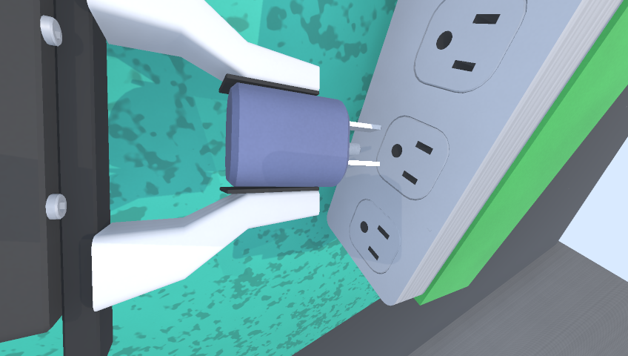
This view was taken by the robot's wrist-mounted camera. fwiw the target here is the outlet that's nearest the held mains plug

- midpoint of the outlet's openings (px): (406, 157)
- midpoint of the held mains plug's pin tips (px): (366, 148)
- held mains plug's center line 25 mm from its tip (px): (305, 143)
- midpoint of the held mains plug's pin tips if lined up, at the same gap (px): (376, 155)
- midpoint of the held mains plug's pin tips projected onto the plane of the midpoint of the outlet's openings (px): (396, 150)
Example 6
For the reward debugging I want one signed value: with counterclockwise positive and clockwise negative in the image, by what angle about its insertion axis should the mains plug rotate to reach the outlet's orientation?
-29°
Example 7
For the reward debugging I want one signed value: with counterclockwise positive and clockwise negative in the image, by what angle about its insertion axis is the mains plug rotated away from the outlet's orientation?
29°
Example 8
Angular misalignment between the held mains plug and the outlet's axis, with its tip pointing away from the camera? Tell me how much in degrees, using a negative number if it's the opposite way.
-6
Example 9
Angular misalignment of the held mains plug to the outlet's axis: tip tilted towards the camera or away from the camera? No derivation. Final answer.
towards
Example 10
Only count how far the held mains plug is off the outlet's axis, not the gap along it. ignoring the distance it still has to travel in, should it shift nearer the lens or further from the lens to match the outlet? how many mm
nearer the lens, 5.5 mm
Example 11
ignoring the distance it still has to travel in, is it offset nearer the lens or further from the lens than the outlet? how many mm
further from the lens, 5.5 mm
